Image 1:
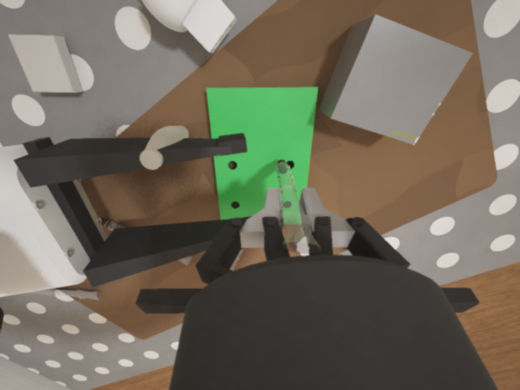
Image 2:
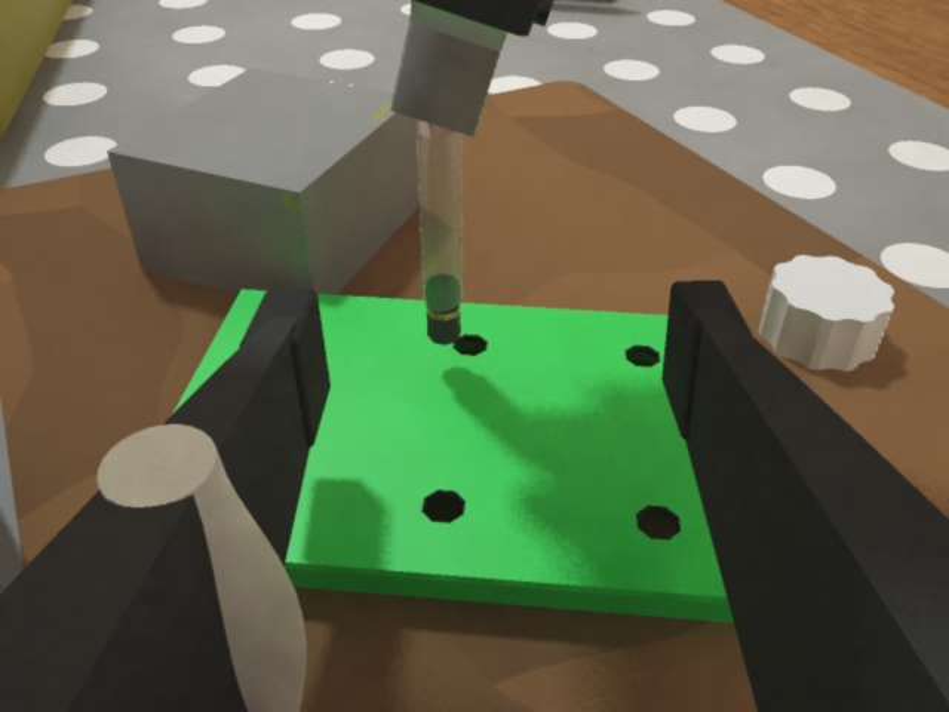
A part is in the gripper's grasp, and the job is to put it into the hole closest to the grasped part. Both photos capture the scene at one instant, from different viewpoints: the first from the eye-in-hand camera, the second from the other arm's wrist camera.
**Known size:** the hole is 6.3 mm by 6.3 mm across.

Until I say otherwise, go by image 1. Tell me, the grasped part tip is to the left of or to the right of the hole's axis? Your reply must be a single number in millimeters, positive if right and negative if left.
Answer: -5.4

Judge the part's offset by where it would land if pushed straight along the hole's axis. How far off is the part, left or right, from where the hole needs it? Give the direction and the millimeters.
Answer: 5.4 mm left

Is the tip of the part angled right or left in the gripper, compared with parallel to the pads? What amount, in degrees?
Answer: 0°
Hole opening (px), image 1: (289, 165)
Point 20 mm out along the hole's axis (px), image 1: (293, 175)
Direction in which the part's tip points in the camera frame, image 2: [-0.01, 0.78, 0.63]
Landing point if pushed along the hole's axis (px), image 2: (444, 365)
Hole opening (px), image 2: (470, 344)
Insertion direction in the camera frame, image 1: [0.00, -0.51, 0.86]

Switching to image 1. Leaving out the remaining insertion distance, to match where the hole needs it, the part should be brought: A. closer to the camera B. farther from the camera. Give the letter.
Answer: B

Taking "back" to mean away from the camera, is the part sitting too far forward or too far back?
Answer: too far forward
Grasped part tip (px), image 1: (281, 163)
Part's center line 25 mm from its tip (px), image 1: (285, 177)
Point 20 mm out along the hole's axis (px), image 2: (470, 261)
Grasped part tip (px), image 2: (444, 335)
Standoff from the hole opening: 7.4 mm
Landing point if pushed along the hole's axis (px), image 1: (280, 159)
